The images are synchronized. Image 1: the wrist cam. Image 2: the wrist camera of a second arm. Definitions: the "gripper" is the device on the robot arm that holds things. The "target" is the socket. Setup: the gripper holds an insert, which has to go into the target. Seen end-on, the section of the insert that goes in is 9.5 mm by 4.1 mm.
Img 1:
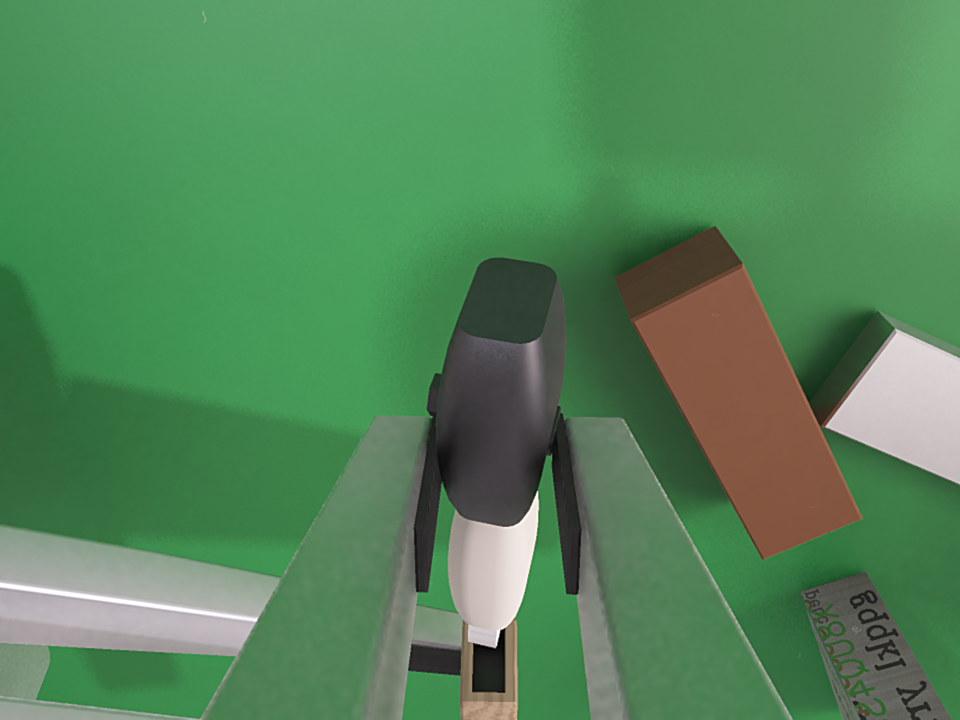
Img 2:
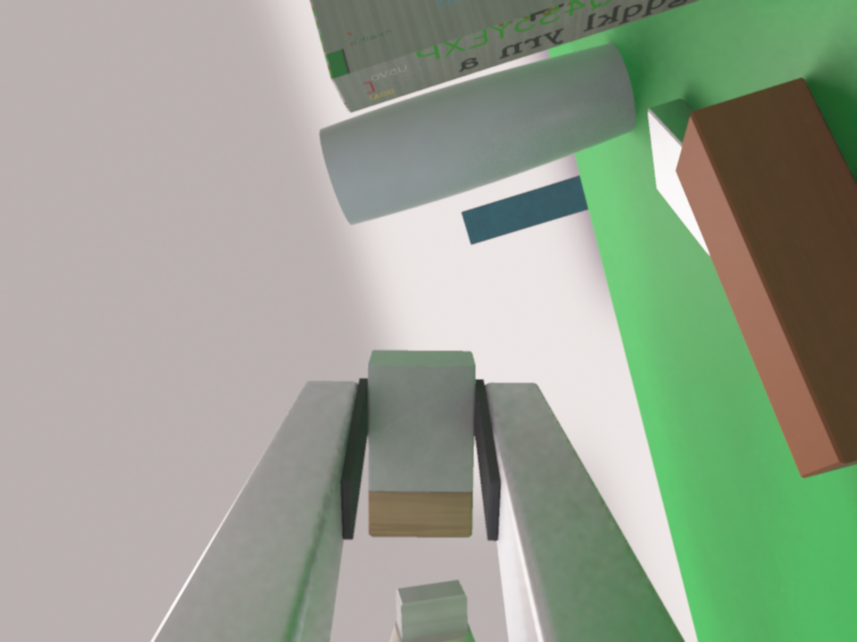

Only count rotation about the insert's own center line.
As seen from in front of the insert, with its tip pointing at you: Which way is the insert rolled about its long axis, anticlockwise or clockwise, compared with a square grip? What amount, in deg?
anticlockwise, 12 deg

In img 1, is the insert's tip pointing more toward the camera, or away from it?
away

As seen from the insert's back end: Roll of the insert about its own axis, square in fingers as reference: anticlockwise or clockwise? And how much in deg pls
clockwise, 12 deg

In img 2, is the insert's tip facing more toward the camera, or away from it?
toward
